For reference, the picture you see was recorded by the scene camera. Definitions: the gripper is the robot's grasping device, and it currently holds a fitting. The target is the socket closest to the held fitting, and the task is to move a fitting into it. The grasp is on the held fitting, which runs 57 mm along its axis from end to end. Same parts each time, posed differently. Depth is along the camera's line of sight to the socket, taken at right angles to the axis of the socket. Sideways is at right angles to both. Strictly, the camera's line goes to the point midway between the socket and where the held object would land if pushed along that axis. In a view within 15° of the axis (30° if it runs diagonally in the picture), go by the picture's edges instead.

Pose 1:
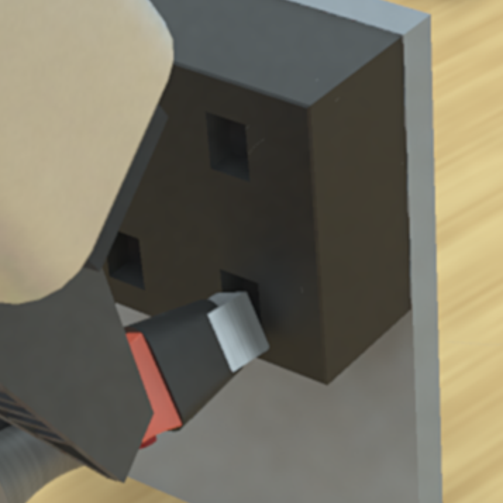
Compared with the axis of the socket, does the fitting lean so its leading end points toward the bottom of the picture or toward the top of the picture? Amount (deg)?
down, 7°

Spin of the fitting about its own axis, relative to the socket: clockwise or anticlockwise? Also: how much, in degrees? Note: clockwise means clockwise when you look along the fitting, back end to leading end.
anticlockwise, 27°

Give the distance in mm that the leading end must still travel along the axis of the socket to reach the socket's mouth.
1.8 mm

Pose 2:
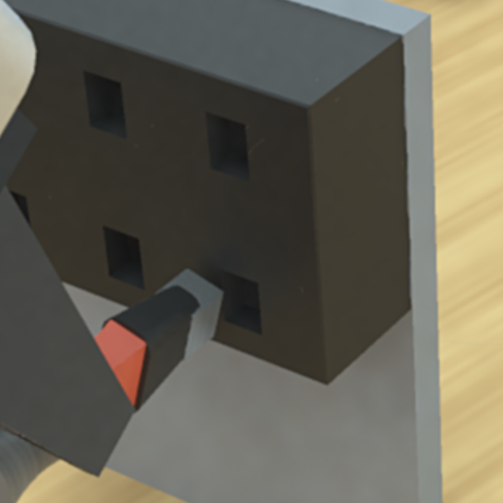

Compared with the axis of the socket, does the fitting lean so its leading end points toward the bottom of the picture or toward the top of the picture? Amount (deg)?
0°

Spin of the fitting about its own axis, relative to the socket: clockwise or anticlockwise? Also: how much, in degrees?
clockwise, 16°

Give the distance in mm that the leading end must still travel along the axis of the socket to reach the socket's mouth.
2.1 mm
